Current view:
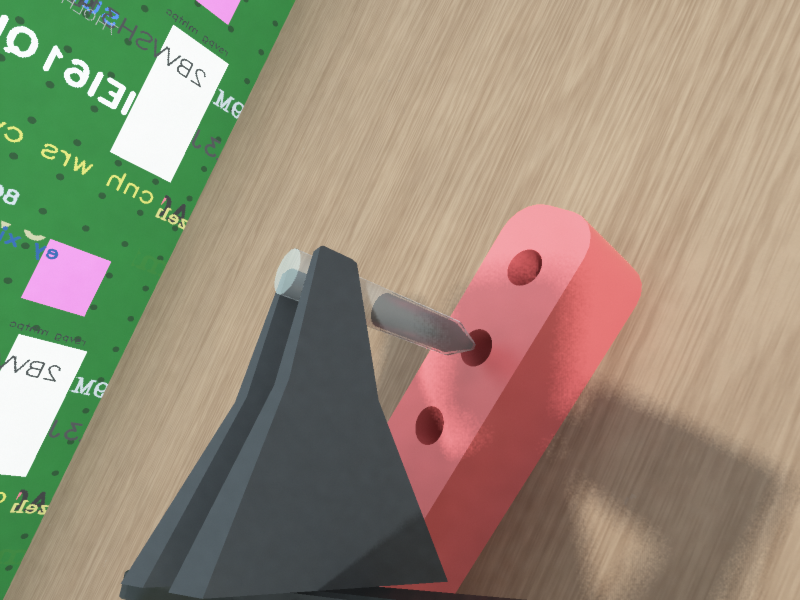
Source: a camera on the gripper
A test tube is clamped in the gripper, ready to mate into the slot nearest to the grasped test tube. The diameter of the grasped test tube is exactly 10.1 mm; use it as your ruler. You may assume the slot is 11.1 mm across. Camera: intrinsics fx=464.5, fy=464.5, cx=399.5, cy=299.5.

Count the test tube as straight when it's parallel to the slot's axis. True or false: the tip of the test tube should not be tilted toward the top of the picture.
True
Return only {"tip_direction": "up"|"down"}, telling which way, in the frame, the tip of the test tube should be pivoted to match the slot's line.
{"tip_direction": "down"}
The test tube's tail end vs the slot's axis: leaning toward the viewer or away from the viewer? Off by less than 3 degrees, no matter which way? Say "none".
none
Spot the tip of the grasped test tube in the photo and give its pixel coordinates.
(471, 345)
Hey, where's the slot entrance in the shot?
(475, 347)
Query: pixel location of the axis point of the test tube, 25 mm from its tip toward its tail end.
(407, 320)
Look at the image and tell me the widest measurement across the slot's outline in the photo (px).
39 px
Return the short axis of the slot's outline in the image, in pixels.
30 px
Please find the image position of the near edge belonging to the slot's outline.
(489, 354)
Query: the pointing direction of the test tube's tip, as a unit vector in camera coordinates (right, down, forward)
[0.73, 0.32, 0.60]
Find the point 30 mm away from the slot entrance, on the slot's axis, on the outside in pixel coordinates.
(402, 312)
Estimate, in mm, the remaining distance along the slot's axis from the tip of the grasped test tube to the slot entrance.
2 mm
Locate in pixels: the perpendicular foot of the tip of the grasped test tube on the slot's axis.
(471, 345)
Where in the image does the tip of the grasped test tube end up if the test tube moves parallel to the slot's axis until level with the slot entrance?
(476, 348)
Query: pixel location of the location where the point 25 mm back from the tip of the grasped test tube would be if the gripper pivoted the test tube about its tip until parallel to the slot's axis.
(410, 316)
